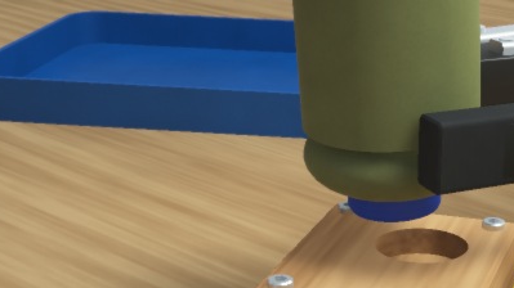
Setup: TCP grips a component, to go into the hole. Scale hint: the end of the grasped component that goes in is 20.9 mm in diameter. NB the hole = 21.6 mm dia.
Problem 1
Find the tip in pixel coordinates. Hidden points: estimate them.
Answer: [394, 204]
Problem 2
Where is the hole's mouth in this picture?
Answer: [421, 245]
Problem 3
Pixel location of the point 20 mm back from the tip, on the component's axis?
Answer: [391, 118]
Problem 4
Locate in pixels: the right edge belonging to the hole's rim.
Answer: [468, 246]
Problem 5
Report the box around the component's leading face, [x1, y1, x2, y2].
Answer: [350, 188, 438, 222]
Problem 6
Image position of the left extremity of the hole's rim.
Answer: [374, 243]
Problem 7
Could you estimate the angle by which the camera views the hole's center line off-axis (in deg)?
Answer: 68
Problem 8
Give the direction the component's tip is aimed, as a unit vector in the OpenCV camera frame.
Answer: [0.03, 0.87, 0.49]
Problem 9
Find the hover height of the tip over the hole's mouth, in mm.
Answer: 10.3
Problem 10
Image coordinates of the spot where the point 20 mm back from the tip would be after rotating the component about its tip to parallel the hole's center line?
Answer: [396, 117]
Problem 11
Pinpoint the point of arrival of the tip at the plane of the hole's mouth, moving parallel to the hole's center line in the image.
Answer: [393, 247]
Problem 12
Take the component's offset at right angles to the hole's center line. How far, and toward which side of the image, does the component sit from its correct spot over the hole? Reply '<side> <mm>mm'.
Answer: left 6.3mm
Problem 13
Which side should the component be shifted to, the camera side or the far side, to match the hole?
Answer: The far side, 2.0 mm.
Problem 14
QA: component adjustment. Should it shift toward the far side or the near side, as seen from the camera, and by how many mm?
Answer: Far side, 2.0 mm
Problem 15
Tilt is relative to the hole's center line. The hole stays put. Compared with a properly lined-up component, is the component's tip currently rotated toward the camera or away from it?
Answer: The tip is rotated 3° away from the camera.
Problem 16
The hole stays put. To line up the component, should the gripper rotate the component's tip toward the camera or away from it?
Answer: Rotate the tip 3° toward the camera.
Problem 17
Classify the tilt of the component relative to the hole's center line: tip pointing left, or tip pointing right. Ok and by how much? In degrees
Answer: 3° right
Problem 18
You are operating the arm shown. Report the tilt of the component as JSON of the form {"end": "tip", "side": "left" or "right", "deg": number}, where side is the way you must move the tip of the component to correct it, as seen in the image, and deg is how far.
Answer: {"end": "tip", "side": "left", "deg": 3}
